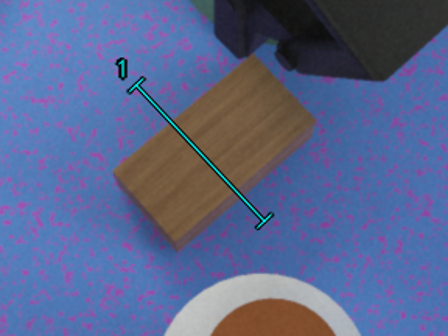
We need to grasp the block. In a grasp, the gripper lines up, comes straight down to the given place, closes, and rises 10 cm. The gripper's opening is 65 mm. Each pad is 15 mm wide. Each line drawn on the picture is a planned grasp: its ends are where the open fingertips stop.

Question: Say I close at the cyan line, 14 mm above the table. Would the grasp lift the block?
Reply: Yes.
